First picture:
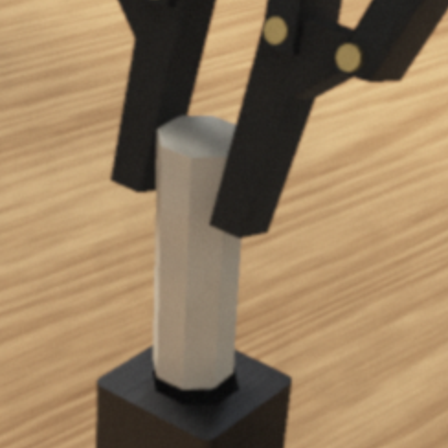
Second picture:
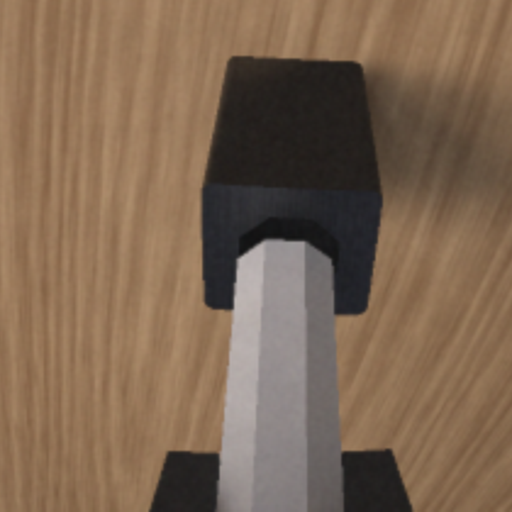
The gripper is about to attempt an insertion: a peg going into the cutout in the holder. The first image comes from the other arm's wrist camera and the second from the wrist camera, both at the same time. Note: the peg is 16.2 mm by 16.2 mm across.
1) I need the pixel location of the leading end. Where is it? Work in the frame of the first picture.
[192, 367]
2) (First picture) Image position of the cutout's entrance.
[195, 380]
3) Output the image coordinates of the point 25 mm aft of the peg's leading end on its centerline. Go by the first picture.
[196, 268]
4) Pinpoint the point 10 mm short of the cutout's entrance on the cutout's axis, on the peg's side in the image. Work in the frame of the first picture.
[198, 341]
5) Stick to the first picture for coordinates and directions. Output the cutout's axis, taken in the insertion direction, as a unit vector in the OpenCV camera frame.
[-0.10, 0.82, 0.57]
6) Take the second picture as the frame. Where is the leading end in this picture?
[285, 270]
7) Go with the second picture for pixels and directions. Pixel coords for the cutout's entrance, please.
[288, 255]
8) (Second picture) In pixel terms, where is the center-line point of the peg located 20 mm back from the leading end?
[283, 358]
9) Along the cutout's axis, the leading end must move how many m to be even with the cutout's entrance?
0.0034 m
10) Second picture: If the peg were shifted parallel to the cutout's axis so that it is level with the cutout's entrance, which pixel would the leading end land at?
[285, 258]
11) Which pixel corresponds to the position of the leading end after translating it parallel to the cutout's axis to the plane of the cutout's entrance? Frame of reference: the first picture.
[192, 380]
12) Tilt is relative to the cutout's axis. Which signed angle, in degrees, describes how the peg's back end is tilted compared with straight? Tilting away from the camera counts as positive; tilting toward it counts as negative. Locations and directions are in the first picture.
-2.6°
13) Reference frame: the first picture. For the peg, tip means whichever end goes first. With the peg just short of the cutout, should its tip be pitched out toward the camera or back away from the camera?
Out toward the camera
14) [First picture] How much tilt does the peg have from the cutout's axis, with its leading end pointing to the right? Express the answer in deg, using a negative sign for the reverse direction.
1.4
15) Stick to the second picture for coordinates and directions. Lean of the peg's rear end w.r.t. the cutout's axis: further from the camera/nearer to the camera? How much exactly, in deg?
2.9 deg further
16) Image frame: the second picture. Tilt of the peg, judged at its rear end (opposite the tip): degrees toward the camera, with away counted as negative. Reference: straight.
-2.9°
